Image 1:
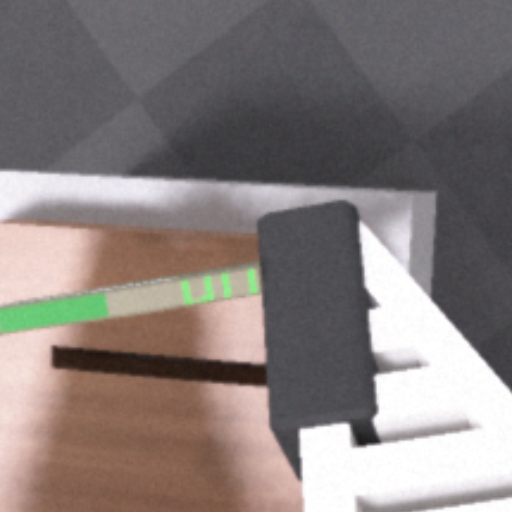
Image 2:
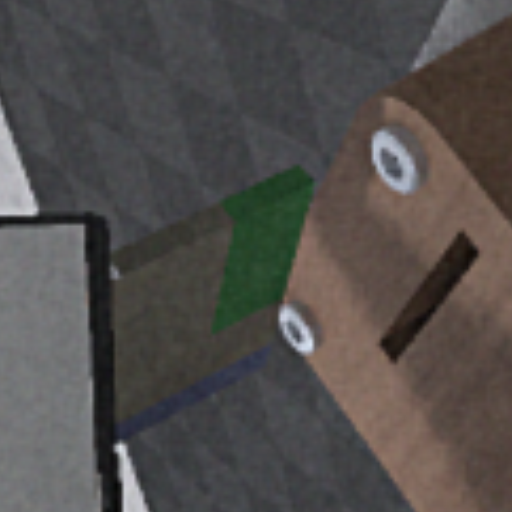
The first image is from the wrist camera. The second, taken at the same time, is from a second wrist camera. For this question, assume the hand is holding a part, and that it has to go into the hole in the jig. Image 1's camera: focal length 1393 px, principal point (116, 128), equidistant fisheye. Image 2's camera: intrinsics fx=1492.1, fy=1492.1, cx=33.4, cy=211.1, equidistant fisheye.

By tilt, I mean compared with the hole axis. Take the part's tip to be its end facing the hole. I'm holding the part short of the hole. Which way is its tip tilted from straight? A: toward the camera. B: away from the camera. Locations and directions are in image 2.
B

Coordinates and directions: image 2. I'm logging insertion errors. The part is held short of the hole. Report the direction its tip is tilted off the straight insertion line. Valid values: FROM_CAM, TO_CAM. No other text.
FROM_CAM

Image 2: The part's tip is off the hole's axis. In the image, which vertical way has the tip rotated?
Down

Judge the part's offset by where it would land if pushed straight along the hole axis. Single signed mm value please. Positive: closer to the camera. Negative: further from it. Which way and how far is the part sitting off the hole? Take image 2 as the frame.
-1.7

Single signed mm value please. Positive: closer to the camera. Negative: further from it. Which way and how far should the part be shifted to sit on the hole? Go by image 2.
1.7

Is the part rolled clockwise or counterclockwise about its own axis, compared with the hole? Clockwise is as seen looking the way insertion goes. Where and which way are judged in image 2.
counterclockwise

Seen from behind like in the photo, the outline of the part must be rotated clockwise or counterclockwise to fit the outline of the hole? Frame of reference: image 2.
clockwise
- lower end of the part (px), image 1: (149, 291)
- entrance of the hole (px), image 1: (164, 367)
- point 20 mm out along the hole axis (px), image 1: (114, 394)
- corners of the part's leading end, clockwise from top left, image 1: (26, 299), (272, 259), (275, 281), (30, 320)
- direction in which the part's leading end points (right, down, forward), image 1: [0.14, 0.08, 0.99]
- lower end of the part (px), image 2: (282, 271)
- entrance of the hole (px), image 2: (424, 302)
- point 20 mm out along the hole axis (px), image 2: (226, 431)
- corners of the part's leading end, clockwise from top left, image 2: (300, 163), (317, 181), (267, 365), (252, 348)
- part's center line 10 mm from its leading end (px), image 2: (180, 323)
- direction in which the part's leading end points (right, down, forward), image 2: [0.85, -0.38, 0.36]
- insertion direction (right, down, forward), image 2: [0.84, -0.47, 0.27]
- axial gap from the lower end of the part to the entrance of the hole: 8.5 mm
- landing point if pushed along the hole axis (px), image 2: (363, 221)
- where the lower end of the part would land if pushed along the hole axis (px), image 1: (169, 285)

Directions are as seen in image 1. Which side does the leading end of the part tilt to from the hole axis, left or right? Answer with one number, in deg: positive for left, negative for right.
6.8

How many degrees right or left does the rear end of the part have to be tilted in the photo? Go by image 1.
6.8° left.

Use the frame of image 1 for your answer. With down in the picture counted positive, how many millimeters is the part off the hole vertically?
-8.4 mm

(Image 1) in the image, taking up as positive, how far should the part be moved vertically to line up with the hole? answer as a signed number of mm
-8.4 mm

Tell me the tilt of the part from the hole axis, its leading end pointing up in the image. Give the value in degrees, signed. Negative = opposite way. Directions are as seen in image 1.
-2.2
